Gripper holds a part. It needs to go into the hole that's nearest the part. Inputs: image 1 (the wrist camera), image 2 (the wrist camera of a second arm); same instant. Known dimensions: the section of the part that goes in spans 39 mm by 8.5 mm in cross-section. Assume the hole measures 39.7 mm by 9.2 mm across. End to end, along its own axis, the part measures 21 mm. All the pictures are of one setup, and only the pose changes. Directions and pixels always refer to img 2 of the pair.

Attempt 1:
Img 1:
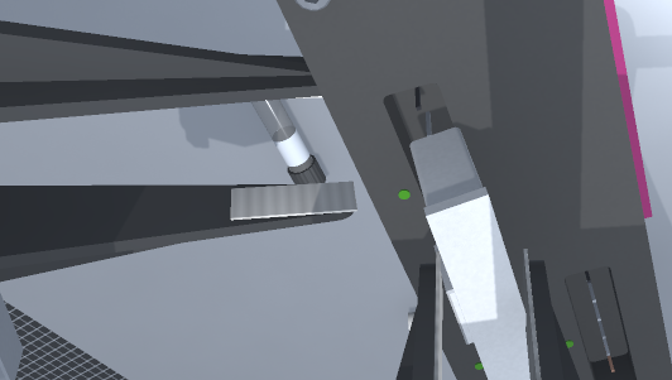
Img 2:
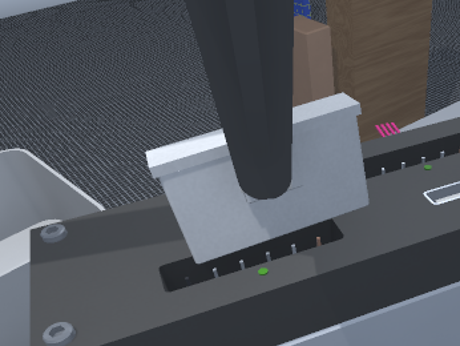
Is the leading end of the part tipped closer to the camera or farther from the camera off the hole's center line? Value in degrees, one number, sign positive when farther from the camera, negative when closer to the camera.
-7

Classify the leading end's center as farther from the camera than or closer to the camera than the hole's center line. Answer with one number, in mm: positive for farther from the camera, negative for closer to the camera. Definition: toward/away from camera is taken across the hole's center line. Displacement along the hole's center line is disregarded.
2

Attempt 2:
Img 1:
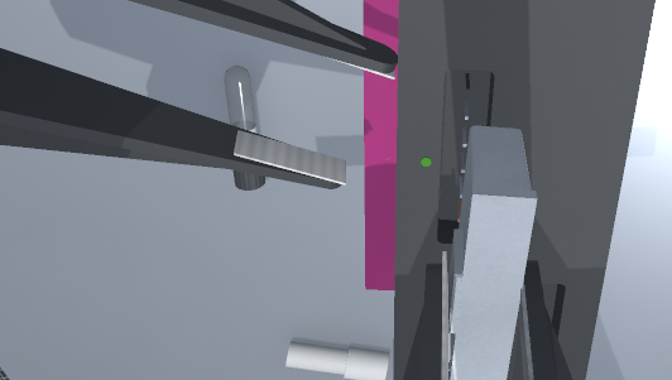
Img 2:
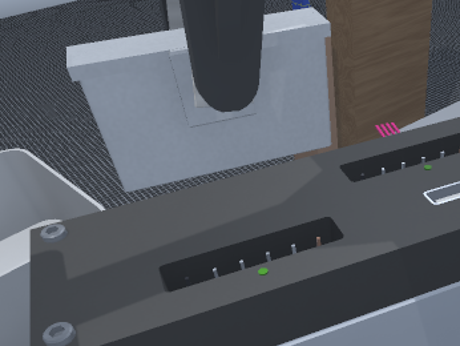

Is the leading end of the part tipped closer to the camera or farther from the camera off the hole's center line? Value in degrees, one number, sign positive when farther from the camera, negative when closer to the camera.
0

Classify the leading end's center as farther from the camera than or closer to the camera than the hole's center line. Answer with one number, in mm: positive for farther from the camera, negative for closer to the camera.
3

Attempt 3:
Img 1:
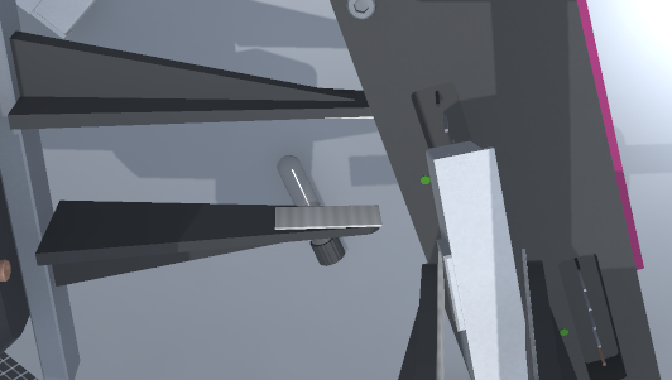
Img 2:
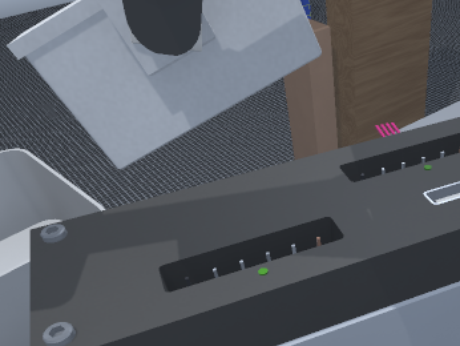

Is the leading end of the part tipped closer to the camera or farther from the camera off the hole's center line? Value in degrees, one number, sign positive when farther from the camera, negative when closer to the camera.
-7

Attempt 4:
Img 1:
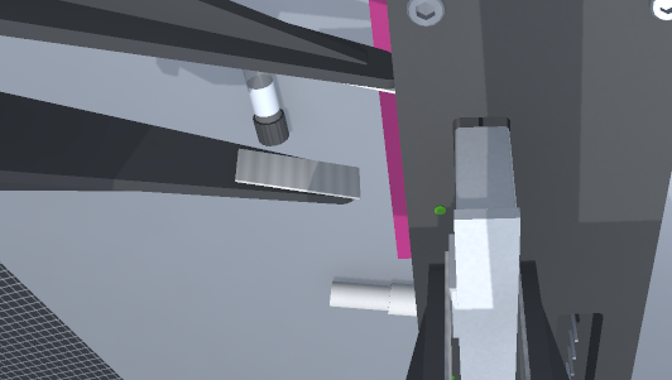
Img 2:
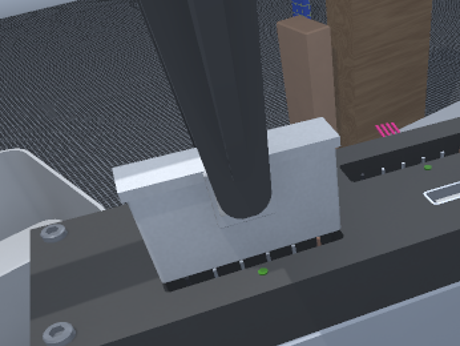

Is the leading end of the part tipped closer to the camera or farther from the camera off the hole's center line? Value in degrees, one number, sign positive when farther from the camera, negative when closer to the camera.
0

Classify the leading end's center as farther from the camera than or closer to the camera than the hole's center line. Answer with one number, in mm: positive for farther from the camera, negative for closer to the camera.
0
